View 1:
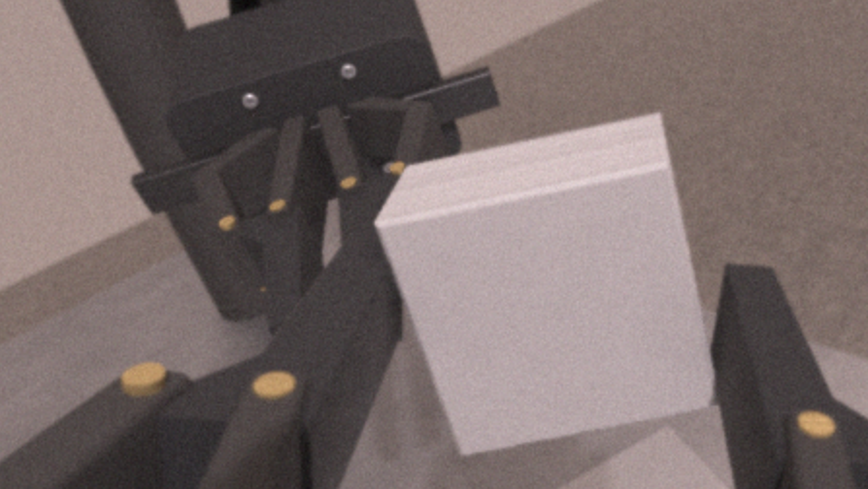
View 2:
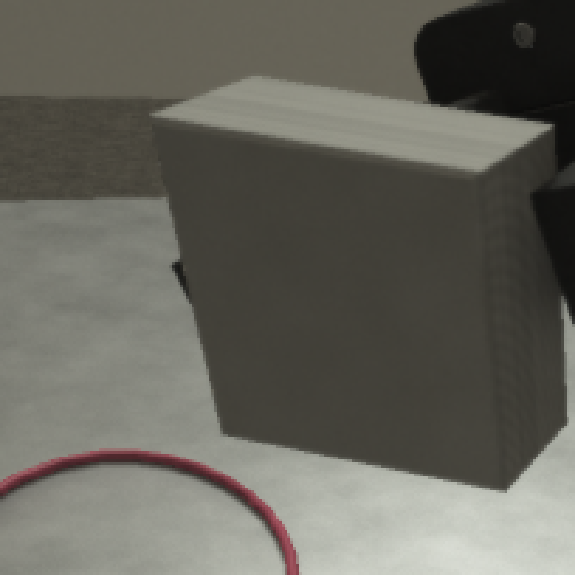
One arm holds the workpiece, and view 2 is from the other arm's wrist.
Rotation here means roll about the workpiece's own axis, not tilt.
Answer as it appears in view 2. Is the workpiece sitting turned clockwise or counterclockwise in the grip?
clockwise
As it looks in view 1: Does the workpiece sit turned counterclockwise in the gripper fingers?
yes
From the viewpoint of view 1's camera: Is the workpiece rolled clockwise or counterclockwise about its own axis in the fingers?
counterclockwise
